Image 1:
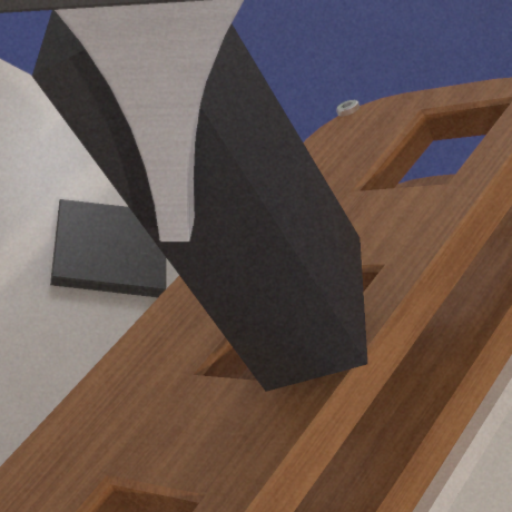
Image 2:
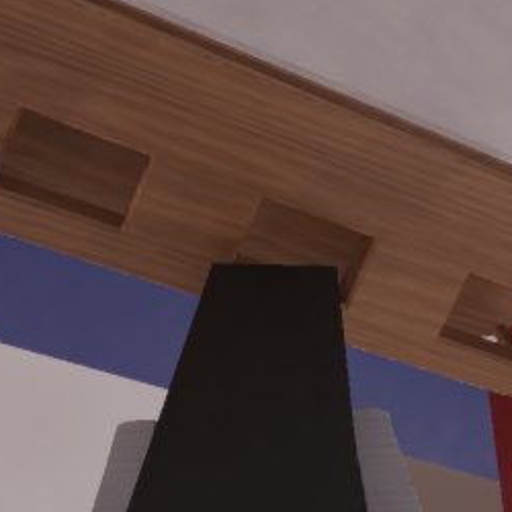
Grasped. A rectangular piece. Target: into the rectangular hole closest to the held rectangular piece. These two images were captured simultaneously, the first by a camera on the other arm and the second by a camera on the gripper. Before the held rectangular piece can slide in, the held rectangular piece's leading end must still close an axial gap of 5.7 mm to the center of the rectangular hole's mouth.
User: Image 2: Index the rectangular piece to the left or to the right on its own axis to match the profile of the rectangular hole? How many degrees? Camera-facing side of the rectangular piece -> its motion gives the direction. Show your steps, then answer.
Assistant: Across its tip, its midline runs from (213, 296) to (337, 300)
Matched to the rectangular hole, that would run from (218, 271) to (331, 326)
So it's rolled about 25° to the left
Final answer: 25° right

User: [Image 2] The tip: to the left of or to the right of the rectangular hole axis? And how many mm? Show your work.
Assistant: Tip at (274, 298), rectangular hole at (305, 254)
Gap along the axis ≈ 5.7 mm
Pushed straight in, it lands at (271, 284)
Its miss has a component of 41.8 px to the left
Scale that way ≈ 3.98 px/mm
Offset = 41.8 / 3.98 = 10.5 mm
Final answer: 10.5 mm left

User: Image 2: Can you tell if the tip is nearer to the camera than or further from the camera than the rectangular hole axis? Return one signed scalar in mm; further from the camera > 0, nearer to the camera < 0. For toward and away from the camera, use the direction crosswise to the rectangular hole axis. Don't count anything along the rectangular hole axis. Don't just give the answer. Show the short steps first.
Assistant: Image 2: tip at (274, 298), rectangular hole at (305, 254)
Image 1: tip at (314, 312), rectangular hole at (289, 319)
Let g be the gap along the axis, d the offset away from image 2's camera, and s the offset to the right in image 2
s ≈ -10.5 mm
In image 2 it looks 6.5 mm out along the axis: 0.55 g + 0.83 d + 0.05 s = 6.5
In image 1 it looks -0.5 mm out along the axis: 0.87 g - 0.02 d + 0.5 s = -0.5
Solving: g = 5.6 mm, d = 4.8 mm
Final answer: 4.8

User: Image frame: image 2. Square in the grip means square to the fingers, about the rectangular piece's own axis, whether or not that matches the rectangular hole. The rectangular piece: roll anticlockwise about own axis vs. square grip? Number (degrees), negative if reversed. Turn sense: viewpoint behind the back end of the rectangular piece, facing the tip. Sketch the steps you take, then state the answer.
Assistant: Across its tip, its midline runs from (213, 296) to (337, 300)
Square in the fingers, that would run from (213, 297) to (337, 300)
So it's rolled about 0°
Final answer: 0

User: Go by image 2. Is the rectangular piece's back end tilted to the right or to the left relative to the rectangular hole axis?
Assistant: left

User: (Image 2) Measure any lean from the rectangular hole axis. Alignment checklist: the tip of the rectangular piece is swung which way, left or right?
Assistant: right

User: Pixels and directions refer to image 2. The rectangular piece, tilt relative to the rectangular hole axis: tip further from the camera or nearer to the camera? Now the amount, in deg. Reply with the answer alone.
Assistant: 7° further

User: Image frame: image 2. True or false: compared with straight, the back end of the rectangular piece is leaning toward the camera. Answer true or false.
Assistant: true
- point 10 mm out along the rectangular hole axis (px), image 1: (269, 275)
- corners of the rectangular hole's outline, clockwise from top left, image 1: (287, 268), (377, 267), (290, 379), (200, 371)
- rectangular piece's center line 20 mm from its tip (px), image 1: (261, 232)
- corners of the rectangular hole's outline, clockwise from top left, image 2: (263, 198), (377, 240), (345, 306), (231, 268)
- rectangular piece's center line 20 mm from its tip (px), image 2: (268, 356)
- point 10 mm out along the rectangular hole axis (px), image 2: (314, 278)
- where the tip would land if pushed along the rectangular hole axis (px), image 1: (325, 338)

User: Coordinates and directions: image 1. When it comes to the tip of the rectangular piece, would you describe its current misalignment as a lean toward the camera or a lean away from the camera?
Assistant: Away

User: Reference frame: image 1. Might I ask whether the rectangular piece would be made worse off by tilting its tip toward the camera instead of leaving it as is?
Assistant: No

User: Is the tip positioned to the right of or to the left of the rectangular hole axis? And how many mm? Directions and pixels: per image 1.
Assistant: 4.4 mm right

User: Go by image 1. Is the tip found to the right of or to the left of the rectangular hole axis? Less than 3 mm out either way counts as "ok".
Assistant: right
